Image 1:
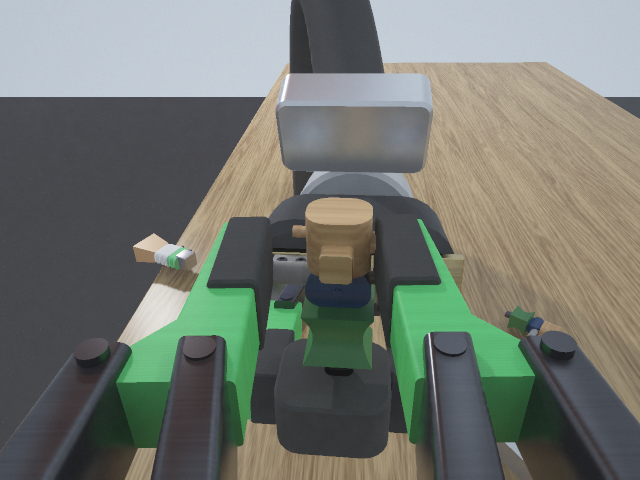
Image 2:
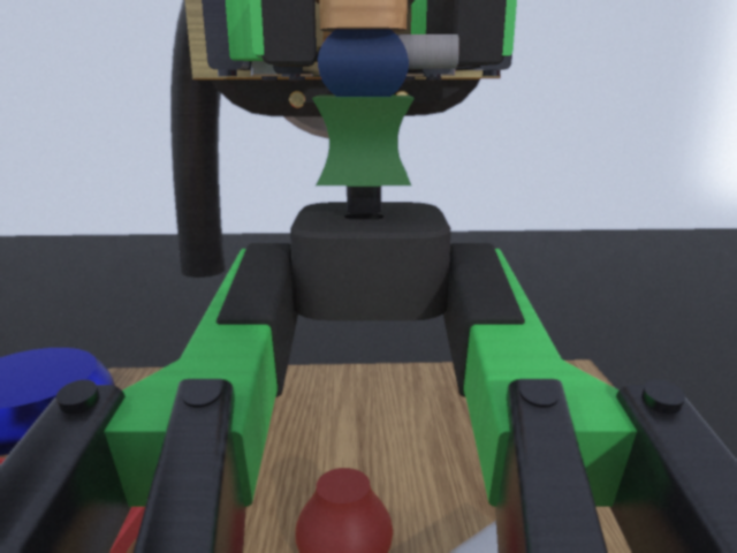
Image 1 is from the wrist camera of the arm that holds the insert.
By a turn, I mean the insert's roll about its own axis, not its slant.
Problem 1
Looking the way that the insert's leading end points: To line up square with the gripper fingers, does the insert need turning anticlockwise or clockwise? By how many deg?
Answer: anticlockwise, 6°

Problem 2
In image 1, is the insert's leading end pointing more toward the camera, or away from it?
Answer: away
